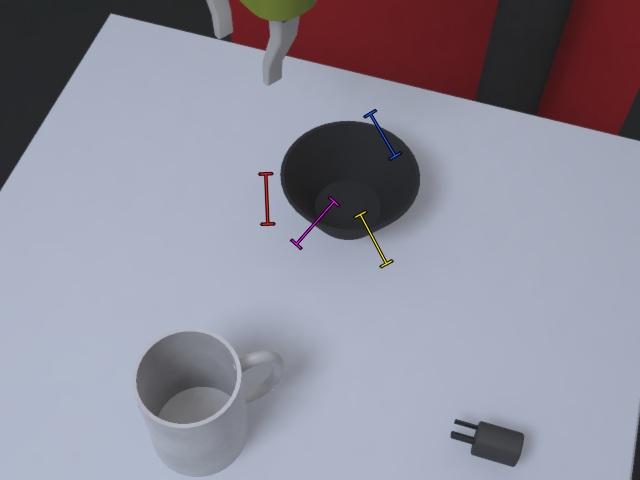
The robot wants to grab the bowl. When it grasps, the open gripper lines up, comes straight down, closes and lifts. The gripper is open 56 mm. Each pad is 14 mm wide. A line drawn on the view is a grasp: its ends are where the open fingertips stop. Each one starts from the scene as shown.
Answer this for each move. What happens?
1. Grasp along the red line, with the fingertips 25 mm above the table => The fingers miss it, and close on air.
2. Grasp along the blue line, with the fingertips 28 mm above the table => A finger hits the bowl on the way in.
